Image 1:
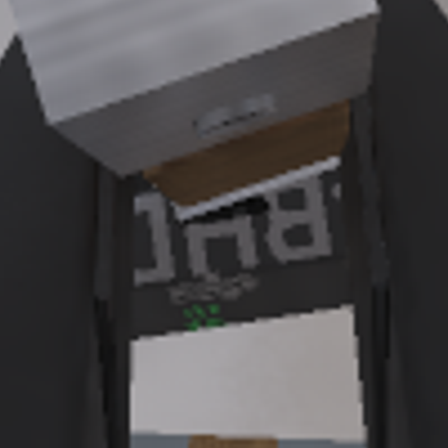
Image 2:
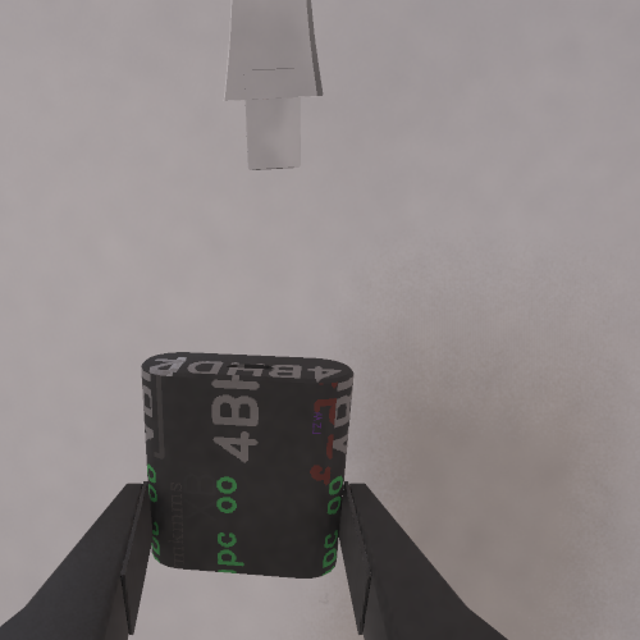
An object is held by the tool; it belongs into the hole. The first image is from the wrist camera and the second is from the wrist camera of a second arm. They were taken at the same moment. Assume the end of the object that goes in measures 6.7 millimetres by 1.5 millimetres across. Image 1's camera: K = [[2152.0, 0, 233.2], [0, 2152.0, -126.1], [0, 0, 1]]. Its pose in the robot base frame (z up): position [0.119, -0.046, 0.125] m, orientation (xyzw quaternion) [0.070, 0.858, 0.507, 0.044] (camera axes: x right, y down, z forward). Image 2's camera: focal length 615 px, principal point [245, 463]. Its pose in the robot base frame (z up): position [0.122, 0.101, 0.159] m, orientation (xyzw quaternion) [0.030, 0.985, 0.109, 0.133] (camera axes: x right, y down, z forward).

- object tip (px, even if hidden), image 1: [263, 163]
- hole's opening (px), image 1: [223, 206]
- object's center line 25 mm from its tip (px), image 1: [248, 127]
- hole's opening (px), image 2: [251, 366]
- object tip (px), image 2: [273, 168]
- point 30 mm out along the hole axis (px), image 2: [255, 139]
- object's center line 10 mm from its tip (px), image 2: [271, 76]
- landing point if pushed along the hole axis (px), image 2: [267, 370]
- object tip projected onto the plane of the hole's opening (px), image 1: [261, 226]
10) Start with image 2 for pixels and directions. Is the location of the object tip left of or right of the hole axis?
right
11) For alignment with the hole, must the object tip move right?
no
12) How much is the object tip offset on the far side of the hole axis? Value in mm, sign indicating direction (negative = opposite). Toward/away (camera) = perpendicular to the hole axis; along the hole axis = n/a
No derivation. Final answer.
-2
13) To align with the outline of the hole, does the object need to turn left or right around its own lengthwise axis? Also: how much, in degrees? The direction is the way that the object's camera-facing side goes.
10° left
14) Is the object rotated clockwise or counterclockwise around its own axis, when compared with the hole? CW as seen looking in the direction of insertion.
counterclockwise
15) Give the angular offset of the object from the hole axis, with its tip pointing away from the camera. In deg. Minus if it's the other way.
+5
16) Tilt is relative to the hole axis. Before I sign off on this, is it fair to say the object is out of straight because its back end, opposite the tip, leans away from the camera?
No
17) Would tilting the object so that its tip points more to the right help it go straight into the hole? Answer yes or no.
no
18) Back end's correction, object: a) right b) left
a
